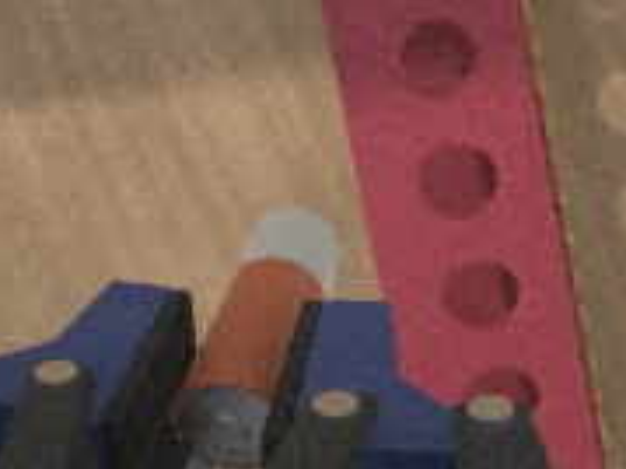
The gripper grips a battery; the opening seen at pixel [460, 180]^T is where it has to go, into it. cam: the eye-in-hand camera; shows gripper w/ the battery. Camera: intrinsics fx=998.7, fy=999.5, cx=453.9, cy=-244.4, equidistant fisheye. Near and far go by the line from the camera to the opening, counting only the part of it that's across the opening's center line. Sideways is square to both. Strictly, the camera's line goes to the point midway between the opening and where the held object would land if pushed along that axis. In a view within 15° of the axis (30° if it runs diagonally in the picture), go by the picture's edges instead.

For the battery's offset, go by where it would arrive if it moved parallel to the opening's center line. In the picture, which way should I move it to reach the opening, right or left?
right
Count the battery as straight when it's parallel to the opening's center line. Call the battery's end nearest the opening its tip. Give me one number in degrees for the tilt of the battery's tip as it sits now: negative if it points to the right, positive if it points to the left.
+8°
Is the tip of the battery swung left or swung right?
It's swung left.
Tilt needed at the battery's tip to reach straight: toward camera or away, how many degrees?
Away, 4°
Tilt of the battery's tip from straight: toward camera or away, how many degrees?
Toward, 4°
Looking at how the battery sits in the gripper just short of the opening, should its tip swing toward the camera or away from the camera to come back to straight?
Its tip should swing 4° away from the camera.
